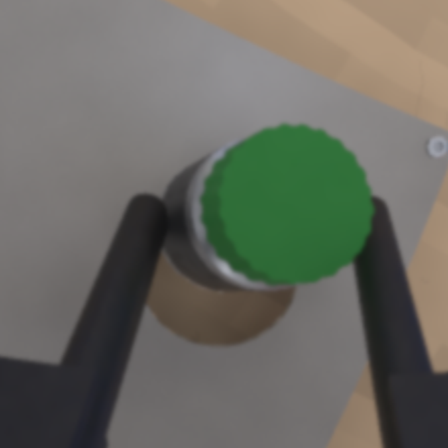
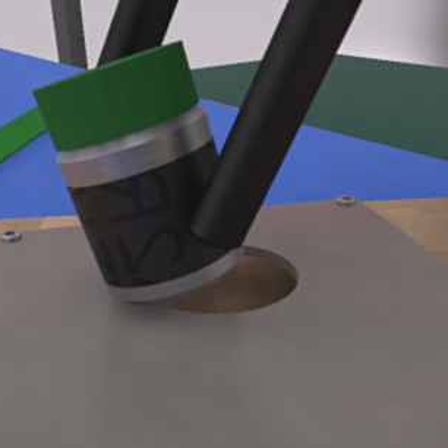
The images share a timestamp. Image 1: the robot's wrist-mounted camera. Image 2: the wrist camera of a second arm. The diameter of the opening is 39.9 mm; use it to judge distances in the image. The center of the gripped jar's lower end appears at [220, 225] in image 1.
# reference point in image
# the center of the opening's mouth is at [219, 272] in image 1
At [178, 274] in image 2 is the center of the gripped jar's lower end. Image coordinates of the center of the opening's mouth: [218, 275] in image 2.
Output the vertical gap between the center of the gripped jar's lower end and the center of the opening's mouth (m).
0.0041 m
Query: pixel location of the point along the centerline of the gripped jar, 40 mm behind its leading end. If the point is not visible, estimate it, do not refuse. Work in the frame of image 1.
[284, 207]
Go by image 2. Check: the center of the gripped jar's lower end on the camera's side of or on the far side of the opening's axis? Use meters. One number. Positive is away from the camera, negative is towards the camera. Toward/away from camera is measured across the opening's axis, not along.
-0.0075
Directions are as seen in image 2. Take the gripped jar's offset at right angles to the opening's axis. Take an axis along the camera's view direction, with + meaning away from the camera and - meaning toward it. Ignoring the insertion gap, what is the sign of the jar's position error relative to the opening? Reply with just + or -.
-
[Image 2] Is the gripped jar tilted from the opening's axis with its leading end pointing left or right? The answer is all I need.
Right
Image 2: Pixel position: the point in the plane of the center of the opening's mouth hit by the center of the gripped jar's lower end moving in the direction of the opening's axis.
[178, 289]
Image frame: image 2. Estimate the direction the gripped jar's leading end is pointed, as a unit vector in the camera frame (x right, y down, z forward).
[0.29, 0.84, 0.46]
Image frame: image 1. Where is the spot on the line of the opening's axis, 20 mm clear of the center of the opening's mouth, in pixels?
[229, 284]
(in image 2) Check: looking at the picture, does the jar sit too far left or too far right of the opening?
Too far left
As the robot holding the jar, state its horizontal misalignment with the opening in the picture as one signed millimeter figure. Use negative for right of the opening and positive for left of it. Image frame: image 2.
+9.9 mm
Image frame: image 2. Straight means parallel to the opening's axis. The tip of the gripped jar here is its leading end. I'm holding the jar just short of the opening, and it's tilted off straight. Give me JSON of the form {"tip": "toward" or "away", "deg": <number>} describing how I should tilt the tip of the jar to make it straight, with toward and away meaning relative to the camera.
{"tip": "away", "deg": 4}
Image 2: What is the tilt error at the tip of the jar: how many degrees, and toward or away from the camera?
4° toward the camera
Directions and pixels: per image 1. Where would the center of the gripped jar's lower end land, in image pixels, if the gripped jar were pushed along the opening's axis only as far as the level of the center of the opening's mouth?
[218, 224]
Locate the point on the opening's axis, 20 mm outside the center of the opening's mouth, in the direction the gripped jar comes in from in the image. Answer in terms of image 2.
[217, 197]
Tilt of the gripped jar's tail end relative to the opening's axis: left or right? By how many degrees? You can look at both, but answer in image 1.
Right, 12 degrees
